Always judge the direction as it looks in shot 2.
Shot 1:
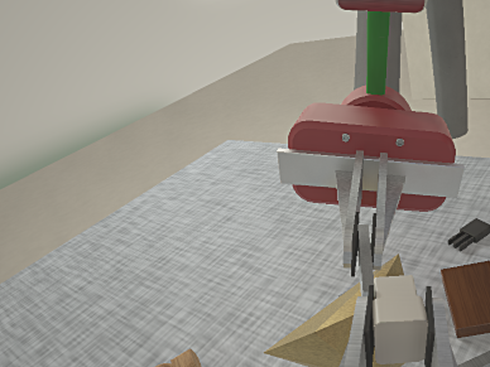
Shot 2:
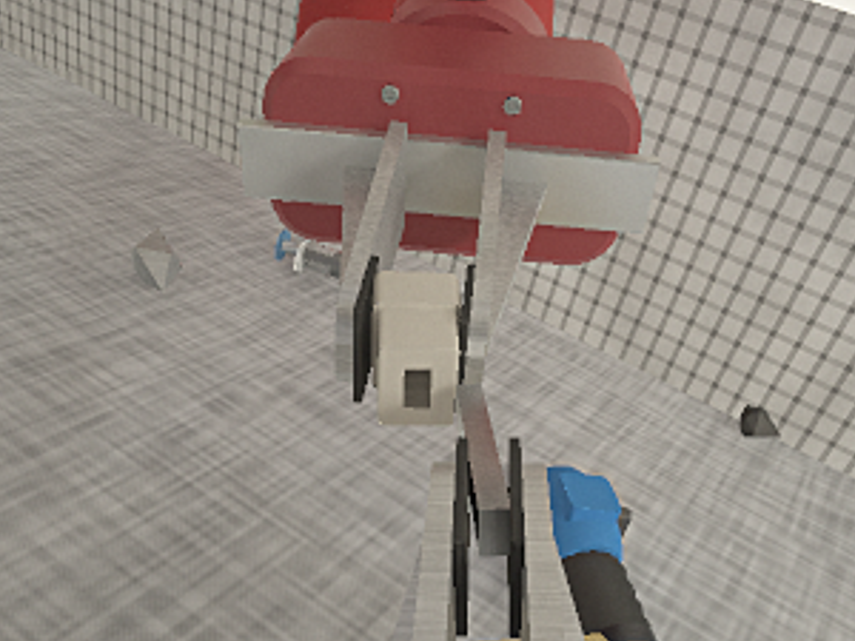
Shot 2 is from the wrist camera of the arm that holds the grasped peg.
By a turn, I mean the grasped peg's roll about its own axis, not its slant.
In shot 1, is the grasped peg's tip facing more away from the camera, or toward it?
toward

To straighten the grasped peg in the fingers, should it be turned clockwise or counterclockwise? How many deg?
1 deg clockwise

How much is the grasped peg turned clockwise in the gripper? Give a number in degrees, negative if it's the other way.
-1
